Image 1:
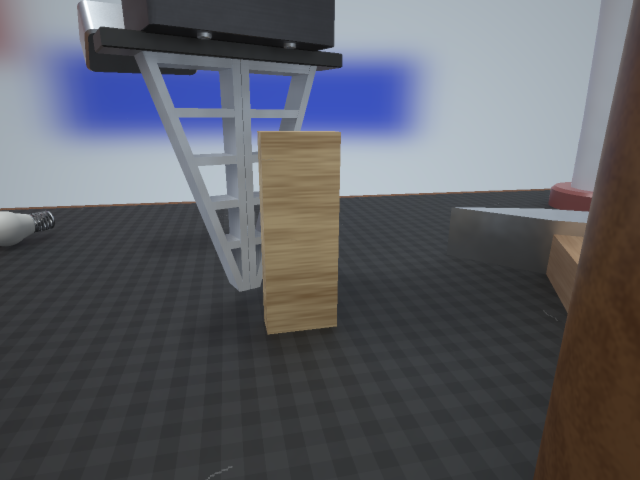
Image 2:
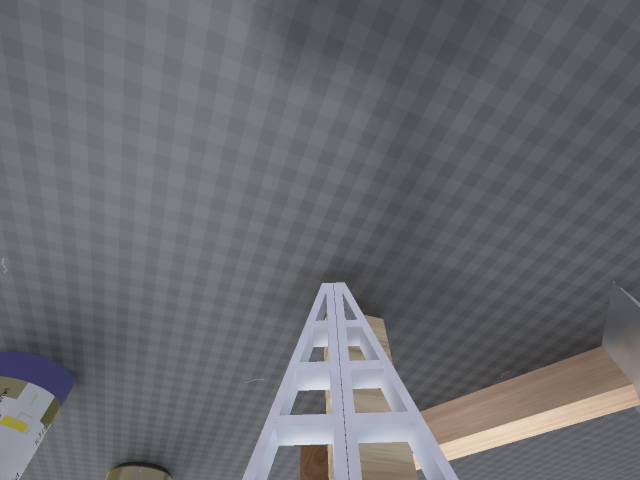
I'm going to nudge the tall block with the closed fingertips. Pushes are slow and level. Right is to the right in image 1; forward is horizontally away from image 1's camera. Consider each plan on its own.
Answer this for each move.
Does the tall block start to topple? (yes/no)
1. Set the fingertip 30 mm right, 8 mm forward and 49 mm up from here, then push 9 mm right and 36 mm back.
yes
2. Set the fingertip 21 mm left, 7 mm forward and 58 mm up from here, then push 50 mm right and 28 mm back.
yes
